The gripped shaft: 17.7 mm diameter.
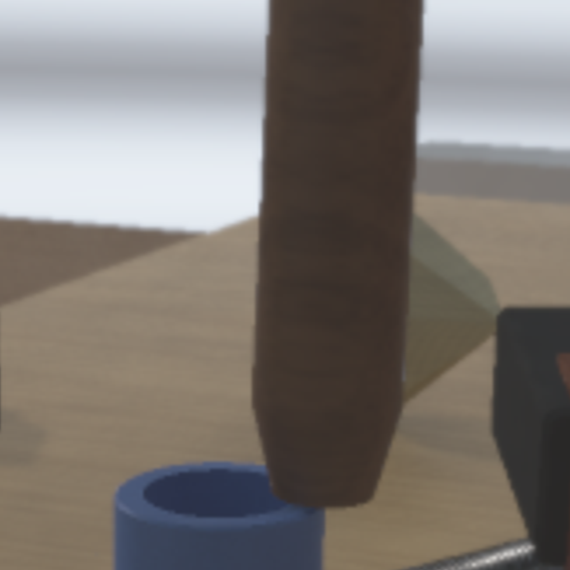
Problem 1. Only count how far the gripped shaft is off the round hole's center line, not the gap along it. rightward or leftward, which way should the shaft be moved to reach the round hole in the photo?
leftward
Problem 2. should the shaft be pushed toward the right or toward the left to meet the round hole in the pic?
toward the left
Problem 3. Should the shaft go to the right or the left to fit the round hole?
It should go to the left.
